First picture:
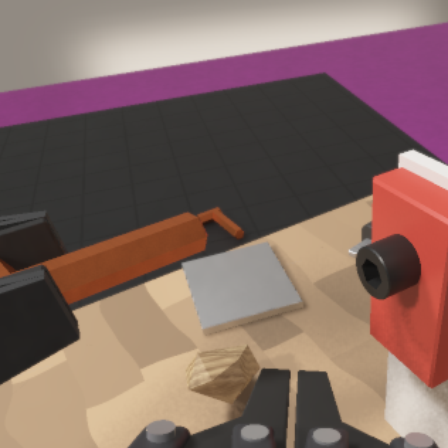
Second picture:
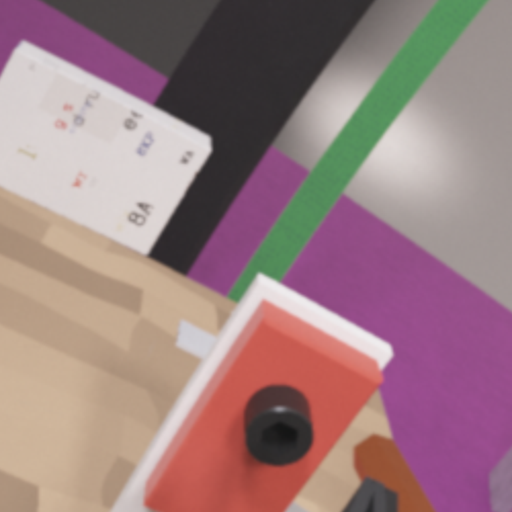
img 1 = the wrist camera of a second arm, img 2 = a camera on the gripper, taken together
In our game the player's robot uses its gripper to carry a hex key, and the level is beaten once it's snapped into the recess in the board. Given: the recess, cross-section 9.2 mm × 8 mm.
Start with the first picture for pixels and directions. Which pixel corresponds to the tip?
(198, 230)

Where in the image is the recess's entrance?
(371, 274)

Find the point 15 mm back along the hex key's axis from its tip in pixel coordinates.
(131, 255)

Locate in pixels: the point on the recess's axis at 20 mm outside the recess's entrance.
(309, 301)

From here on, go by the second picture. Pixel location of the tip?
(372, 451)

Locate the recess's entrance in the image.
(279, 438)

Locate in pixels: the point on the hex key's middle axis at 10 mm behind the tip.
(391, 485)

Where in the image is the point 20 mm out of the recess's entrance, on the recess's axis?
(283, 492)

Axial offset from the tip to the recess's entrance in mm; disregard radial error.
44 mm

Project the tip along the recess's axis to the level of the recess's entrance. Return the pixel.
(347, 334)

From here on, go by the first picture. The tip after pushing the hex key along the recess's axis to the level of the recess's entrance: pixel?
(370, 170)

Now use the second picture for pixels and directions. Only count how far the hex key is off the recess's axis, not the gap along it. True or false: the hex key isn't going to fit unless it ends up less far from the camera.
False

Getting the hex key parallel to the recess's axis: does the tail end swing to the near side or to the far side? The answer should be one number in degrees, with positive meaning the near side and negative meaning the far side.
3

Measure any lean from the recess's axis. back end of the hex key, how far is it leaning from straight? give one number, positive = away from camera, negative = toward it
+3°

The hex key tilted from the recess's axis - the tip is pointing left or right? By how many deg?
Left, 11°

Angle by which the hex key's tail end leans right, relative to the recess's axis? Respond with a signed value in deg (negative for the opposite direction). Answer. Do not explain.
11

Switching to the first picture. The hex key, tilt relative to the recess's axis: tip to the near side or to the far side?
Far side

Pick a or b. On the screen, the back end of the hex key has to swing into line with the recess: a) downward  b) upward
b
